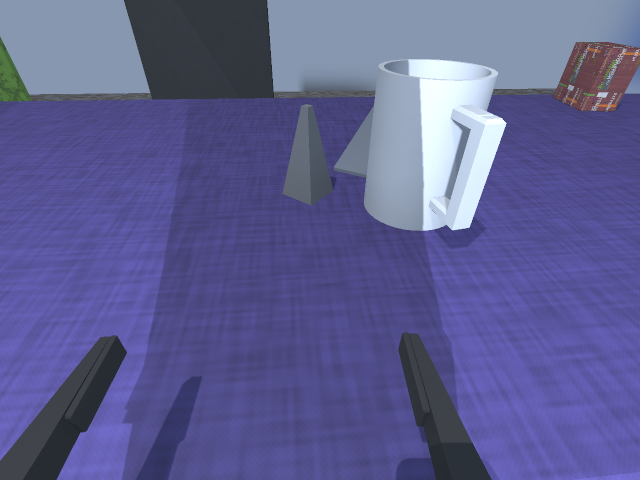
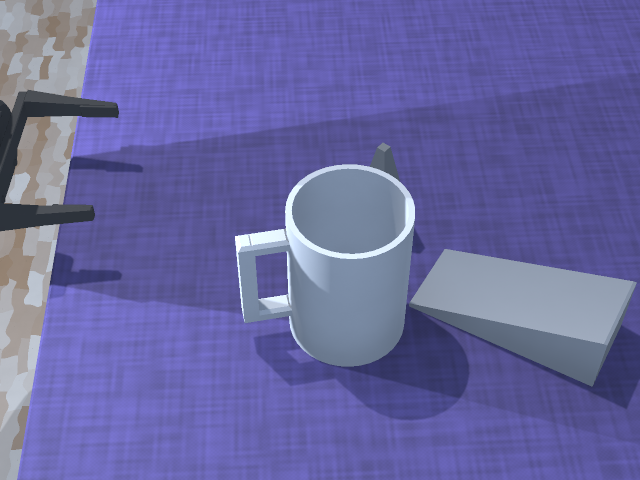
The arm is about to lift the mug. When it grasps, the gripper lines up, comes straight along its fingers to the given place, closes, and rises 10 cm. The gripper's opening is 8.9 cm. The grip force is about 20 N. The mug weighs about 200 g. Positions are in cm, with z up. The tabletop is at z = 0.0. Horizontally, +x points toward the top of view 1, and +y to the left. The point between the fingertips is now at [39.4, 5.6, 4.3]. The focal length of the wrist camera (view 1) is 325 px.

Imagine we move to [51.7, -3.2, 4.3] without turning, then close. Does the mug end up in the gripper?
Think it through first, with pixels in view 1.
Open fingertips: [360, 173] and [501, 173]
Their height above the table: 4.3 cm
Way in: clear.
The fingers overlap it by 2.8 cm from their tips.
Width at the pads: 1.1 cm
Once gripped, the pads press on it head-on.
Weight: about 200 g
Center of mass: [423, 156]
The pads can hold that.
Answer: Yes.
